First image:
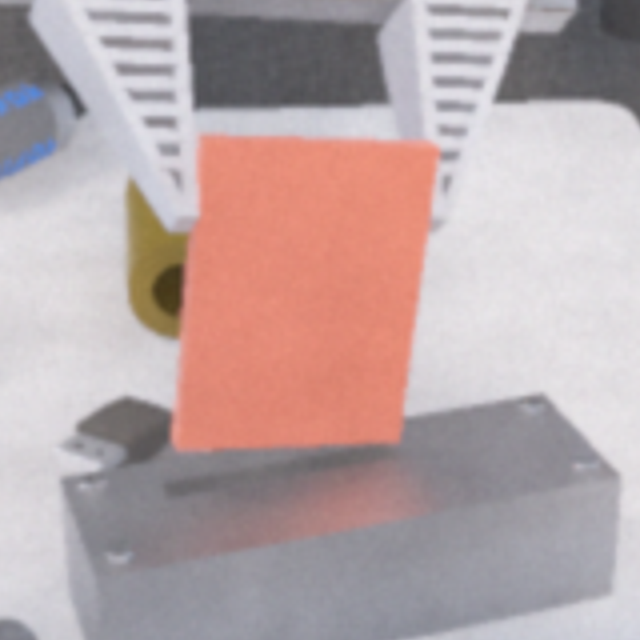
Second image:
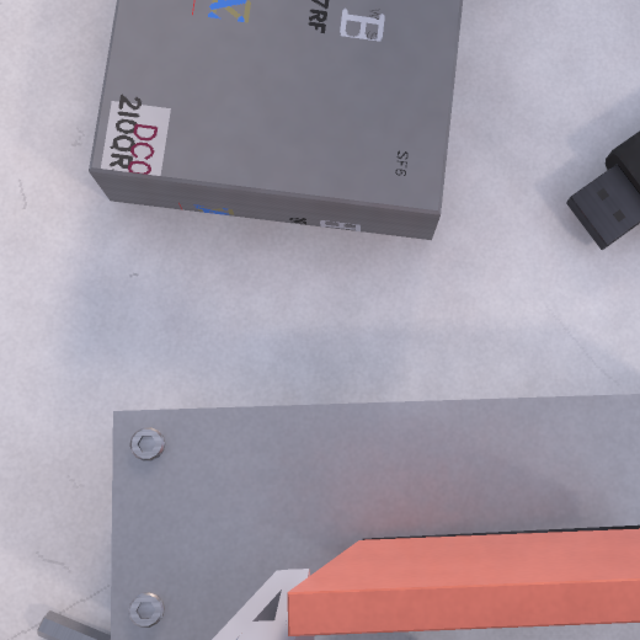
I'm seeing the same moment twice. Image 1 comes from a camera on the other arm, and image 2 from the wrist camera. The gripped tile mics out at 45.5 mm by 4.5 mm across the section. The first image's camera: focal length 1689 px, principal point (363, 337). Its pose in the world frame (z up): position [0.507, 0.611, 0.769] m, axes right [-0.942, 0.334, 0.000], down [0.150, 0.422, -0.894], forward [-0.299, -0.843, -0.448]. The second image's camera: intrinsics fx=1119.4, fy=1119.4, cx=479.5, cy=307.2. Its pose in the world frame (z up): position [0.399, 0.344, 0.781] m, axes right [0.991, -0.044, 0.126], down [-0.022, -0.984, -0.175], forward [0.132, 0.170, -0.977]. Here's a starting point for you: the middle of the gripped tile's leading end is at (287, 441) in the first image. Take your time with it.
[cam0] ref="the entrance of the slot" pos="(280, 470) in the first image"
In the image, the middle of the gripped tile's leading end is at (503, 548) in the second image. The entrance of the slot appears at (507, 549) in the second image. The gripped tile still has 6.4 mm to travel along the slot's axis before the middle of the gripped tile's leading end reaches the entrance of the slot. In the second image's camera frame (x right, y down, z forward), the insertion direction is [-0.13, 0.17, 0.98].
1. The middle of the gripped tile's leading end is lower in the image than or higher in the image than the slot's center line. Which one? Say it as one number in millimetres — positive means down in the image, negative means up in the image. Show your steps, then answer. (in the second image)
Leading end at (503, 548), slot at (507, 549)
Gap along the axis ≈ 6.4 mm
Pushed straight in, it lands at (498, 547)
Its miss has a component of 2.6 px up in the image
Scale that way ≈ 6.26 px/mm
Offset = 2.6 / 6.26 = 0.4 mm
=> -0.4
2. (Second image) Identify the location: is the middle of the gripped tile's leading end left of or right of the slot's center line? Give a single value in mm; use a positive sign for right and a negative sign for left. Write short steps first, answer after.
Leading end at (503, 548), slot at (507, 549)
Gap along the axis ≈ 6.4 mm
Pushed straight in, it lands at (498, 547)
Its miss has a component of 9.2 px left
Scale that way ≈ 6.06 px/mm
Offset = 9.2 / 6.06 = 1.5 mm
=> -1.5
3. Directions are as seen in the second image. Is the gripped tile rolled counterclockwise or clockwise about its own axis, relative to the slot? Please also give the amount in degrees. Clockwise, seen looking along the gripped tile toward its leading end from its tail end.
0°
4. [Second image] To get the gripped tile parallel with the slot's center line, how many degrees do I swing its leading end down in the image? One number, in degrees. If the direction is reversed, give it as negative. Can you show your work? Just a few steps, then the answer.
Leading end at (503, 548)
50 mm back along its center line: (505, 591)
If it were straight, that would be at (568, 564)
The difference has a component of 27.2 px down in the image
At about 9.04 px/mm, that's 27.2 / 9.04 = 3.0 mm
Its tail end leans asin(3.0 / 50) = 3° that way, so its leading end points up in the image
=> 3
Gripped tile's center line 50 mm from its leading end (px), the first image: (315, 197)
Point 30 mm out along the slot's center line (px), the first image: (276, 333)
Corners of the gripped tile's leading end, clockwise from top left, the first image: (171, 441), (391, 432), (399, 442), (177, 451)
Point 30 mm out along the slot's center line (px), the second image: (540, 557)
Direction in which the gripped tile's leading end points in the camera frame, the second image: [0.02, 0.12, 0.99]
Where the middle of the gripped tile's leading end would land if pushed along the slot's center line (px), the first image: (288, 469)
